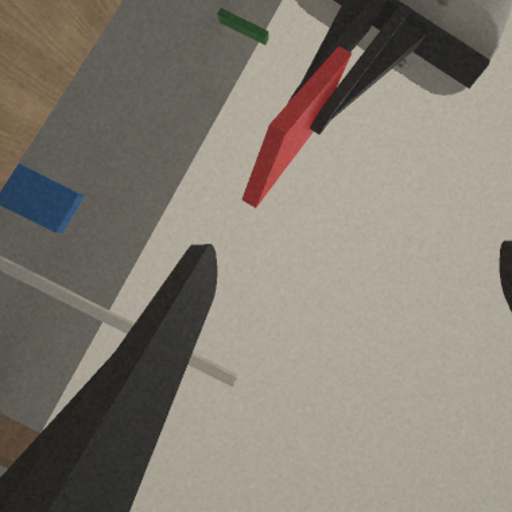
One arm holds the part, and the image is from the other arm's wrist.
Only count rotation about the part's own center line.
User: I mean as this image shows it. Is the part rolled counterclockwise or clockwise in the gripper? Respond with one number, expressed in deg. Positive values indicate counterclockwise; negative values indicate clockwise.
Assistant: 5

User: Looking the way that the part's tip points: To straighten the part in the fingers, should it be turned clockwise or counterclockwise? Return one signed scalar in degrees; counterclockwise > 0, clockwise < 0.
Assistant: 5

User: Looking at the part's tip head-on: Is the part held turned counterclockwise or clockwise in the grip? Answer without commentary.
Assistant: counterclockwise

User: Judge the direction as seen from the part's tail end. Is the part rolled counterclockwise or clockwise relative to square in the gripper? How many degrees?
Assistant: 5° clockwise
